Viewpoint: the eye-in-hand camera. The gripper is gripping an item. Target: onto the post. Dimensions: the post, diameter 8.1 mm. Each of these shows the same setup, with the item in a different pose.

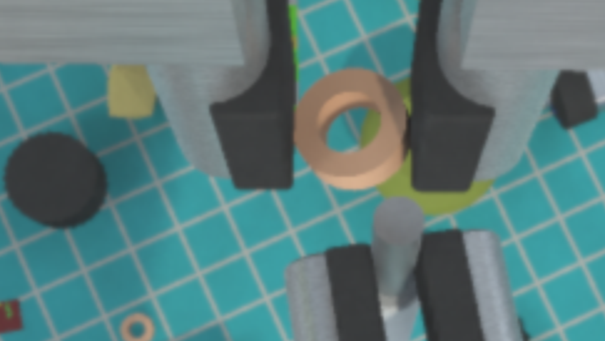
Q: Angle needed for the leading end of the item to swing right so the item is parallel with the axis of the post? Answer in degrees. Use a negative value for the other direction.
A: -13.3
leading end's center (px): [357, 137]
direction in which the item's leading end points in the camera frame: [0.20, 0.27, 0.94]

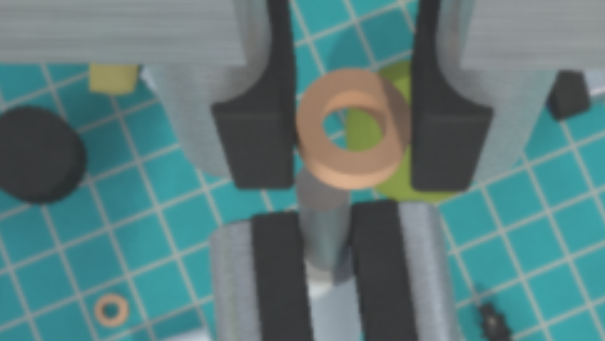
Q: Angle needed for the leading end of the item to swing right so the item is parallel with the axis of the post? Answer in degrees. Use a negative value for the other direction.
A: 6.1
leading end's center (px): [350, 137]
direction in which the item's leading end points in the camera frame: [-0.13, 0.30, 0.95]

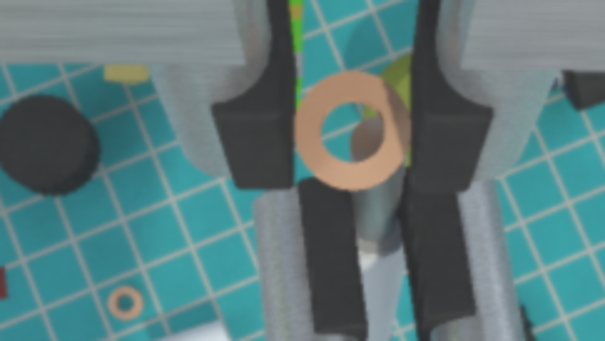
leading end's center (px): [352, 133]
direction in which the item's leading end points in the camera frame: [-0.02, -0.01, 1.00]
